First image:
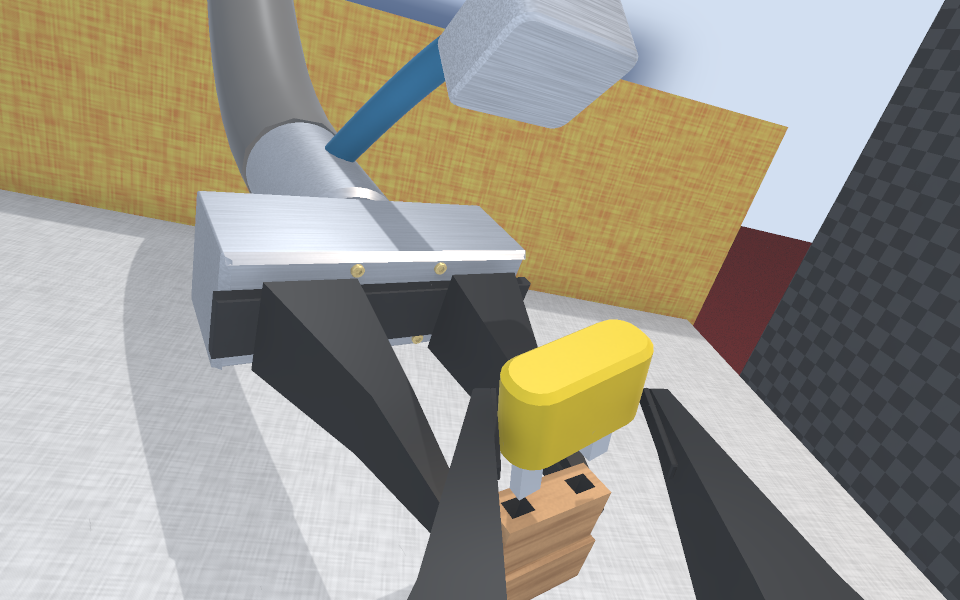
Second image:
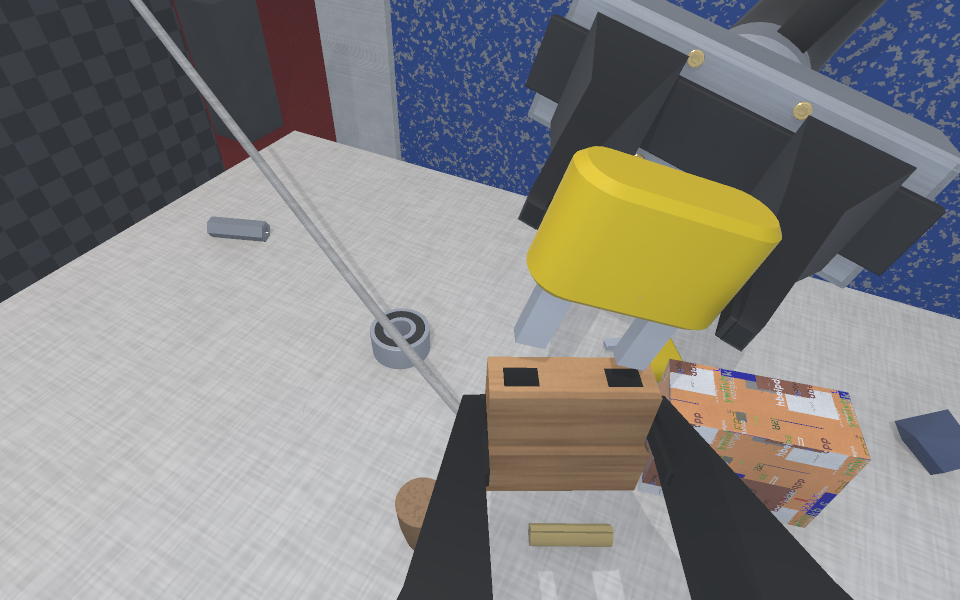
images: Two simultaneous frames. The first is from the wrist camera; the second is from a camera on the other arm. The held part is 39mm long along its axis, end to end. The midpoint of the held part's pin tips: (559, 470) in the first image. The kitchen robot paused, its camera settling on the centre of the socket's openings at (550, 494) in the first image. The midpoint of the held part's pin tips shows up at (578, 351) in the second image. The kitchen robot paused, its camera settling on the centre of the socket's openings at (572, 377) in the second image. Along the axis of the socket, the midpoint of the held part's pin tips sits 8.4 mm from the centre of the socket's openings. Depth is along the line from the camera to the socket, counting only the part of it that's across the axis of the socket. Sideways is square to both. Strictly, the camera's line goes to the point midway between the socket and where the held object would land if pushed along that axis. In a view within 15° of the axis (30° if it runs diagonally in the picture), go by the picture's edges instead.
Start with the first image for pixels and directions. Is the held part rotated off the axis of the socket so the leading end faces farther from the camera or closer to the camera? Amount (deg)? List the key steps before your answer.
If it were straight, the held part would be seen about 51° from end-on
It's seen about 38° from end-on
Its rear end leans 51 - 38 = 13° closer to the camera, so its leading end points farther from the camera
=> Farther, 13°

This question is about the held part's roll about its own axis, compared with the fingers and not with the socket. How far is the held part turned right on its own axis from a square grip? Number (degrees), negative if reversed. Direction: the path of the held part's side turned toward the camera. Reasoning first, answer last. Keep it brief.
Across its leading end, its midline runs from (555, 464) to (565, 476)
Square in the fingers, that would run from (558, 463) to (561, 476)
So it's rolled about 31° right
=> 31

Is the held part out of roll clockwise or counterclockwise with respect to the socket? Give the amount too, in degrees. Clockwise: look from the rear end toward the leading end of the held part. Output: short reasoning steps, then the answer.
Across its leading end, its midline runs from (555, 464) to (565, 476)
Matched to the socket, that would run from (555, 464) to (565, 475)
So it's rolled about 0°
=> 0°

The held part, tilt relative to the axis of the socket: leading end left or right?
Right
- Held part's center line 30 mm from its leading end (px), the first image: (575, 385)
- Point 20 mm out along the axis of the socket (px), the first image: (576, 436)
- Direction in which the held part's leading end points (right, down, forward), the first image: [-0.03, 0.81, 0.58]
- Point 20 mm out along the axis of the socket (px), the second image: (588, 307)
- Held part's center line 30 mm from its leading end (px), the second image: (655, 233)
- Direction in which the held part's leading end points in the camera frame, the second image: [-0.31, 0.72, 0.62]
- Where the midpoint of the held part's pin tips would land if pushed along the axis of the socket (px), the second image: (572, 378)
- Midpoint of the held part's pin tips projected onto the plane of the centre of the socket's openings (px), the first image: (549, 493)

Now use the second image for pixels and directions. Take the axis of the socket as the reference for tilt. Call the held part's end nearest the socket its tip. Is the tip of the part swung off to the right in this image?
No.

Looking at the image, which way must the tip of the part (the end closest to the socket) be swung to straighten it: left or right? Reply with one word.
right
